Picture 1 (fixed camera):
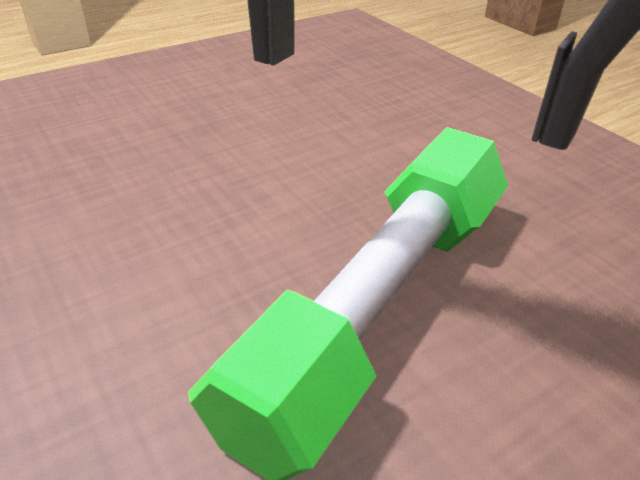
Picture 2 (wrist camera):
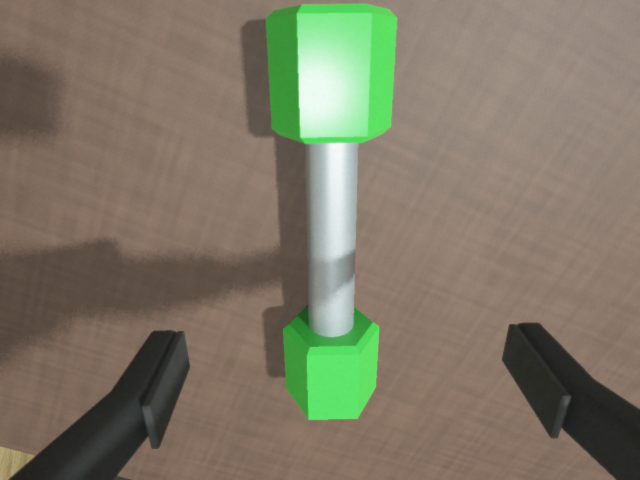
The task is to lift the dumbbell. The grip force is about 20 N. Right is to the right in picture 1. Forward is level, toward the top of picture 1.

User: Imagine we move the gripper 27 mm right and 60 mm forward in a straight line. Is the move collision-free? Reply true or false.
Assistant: true
